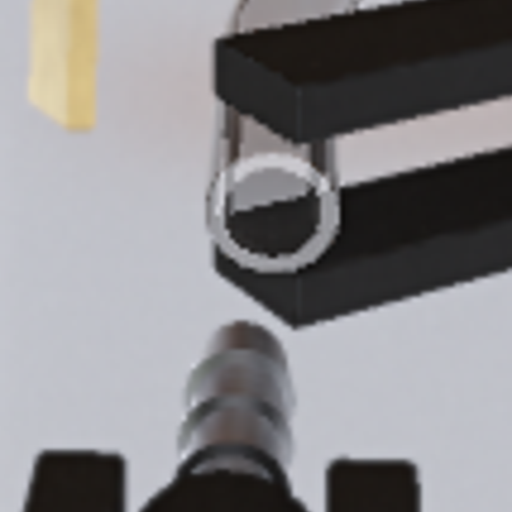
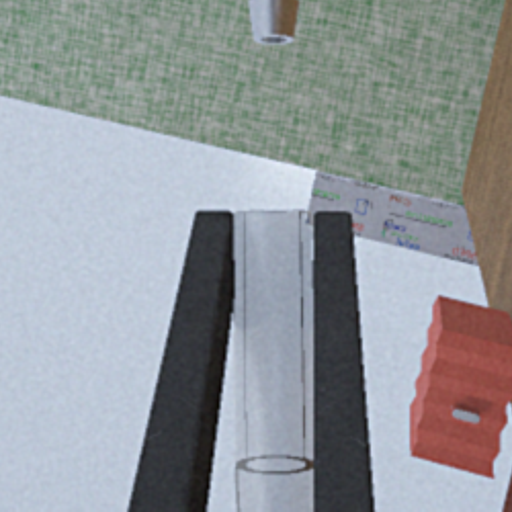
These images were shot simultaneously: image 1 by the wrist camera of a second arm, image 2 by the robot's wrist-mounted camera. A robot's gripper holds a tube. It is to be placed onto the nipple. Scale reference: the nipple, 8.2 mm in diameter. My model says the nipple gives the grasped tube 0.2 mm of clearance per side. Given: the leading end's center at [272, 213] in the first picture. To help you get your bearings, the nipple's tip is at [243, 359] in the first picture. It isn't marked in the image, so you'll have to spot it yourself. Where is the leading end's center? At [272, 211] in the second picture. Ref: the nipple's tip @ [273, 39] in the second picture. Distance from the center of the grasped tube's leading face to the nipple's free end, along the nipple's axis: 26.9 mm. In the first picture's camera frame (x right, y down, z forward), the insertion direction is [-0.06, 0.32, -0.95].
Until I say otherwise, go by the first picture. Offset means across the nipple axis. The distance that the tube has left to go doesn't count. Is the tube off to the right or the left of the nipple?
It's off to the right.

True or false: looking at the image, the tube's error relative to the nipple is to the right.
True
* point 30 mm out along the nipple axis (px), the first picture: [257, 199]
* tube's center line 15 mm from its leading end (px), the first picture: [274, 144]
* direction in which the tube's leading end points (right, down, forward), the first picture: [-0.04, 0.34, -0.94]
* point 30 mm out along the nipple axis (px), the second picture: [272, 232]
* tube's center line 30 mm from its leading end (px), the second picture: [275, 423]
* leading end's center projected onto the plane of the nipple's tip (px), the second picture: [273, 37]
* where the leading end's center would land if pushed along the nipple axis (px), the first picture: [262, 359]
